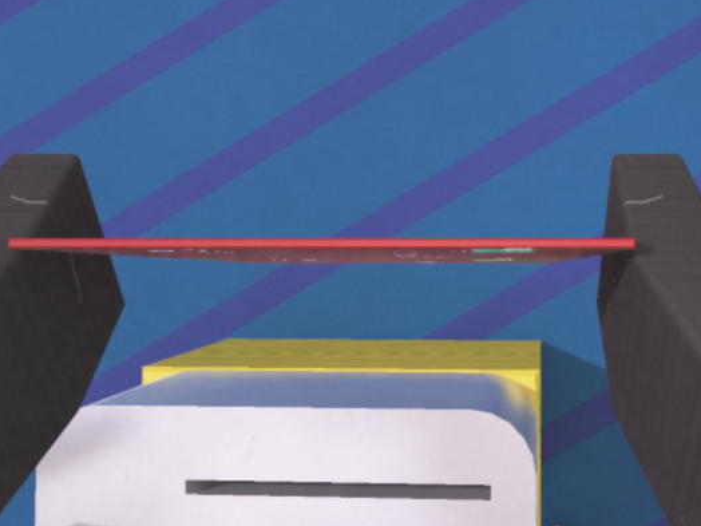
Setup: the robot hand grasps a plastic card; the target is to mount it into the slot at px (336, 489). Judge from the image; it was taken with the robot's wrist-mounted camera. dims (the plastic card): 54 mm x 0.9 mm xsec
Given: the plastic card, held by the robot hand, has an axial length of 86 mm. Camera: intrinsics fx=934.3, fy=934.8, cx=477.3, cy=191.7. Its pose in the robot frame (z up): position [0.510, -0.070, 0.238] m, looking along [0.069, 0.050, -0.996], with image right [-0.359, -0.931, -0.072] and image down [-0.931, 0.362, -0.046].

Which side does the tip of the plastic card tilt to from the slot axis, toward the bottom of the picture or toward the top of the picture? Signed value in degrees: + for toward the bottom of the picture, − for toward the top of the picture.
3

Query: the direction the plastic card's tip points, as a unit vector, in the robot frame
[-0.02, 0.08, -1.00]

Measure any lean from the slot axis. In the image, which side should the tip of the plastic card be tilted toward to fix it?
Right

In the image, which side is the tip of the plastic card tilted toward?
Left

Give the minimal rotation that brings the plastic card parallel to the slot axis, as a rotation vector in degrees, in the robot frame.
[-5, -1, 0]

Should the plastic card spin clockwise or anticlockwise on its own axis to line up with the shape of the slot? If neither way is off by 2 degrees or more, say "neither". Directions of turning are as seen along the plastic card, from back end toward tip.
neither

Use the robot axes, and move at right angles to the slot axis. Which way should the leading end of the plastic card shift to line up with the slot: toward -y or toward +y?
+y

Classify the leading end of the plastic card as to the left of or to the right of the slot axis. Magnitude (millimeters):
right, 12.4 mm

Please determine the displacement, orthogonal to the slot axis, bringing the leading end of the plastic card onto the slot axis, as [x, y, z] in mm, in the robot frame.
[-34.1, 26.5, 0.0]

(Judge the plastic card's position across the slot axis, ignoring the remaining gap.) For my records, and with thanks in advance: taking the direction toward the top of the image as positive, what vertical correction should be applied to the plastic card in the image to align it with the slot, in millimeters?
-41.4 mm

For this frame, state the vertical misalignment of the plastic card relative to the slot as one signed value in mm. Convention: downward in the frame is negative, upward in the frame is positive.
+41.4 mm

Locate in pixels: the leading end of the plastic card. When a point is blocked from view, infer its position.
(402, 260)

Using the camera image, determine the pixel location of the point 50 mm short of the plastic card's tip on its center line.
(369, 253)

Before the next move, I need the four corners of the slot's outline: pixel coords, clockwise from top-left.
(185, 479), (490, 484), (490, 500), (185, 494)

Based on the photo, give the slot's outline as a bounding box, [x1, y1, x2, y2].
[185, 479, 490, 500]

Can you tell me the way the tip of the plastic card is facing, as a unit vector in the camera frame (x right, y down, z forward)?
[0.00, 0.09, 1.00]

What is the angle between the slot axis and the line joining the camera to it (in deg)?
19 degrees

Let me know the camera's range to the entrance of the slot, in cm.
17.9 cm

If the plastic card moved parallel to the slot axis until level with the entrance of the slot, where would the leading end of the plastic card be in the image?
(405, 259)
